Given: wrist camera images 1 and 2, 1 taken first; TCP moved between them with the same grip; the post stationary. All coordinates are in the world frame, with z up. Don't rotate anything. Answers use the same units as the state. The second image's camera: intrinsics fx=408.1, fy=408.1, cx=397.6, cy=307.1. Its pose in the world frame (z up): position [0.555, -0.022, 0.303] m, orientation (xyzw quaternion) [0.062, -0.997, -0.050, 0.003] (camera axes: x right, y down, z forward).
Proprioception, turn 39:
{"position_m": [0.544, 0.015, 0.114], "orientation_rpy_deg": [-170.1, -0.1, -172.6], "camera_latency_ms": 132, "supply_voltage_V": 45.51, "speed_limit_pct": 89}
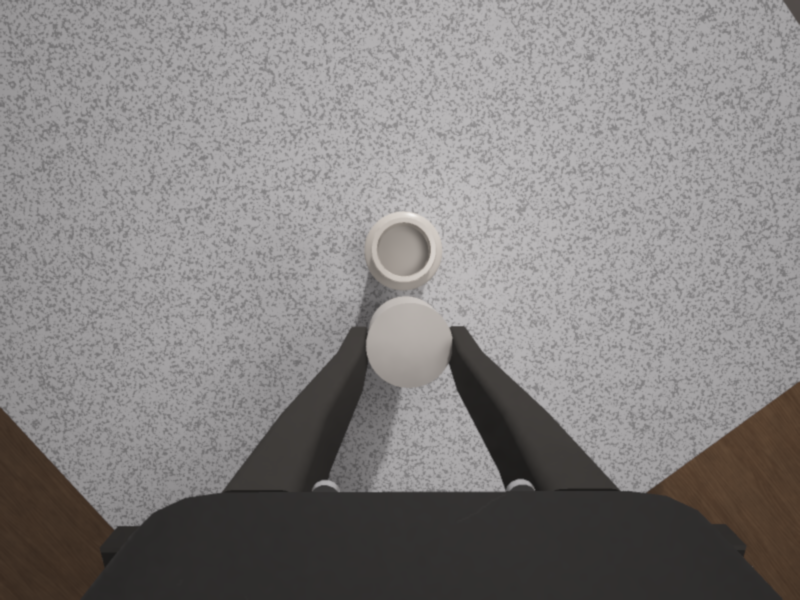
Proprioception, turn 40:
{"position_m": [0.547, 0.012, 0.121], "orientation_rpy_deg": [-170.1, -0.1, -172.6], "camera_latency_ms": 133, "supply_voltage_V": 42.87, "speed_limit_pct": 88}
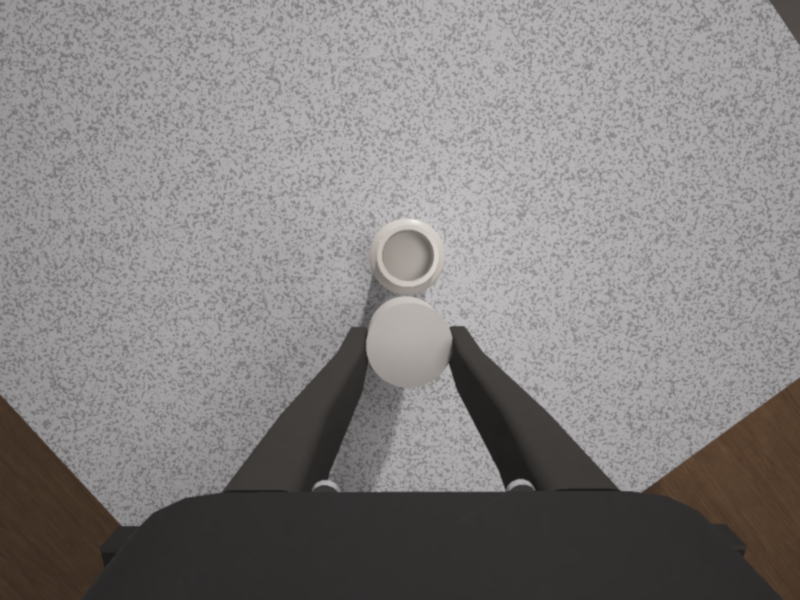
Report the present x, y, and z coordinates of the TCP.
[0.547, 0.012, 0.121]

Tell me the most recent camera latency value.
133 ms

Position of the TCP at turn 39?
[0.544, 0.015, 0.114]

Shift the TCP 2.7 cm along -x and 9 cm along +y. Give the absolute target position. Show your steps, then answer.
Now at [0.547, 0.012, 0.121]
Move by [-0.027, 0.090, 0.000]
x: 0.547 - 0.027 = 0.520
y: 0.012 + 0.090 = 0.102
z: 0.121 + 0.000 = 0.121
Final answer: [0.520, 0.102, 0.121]
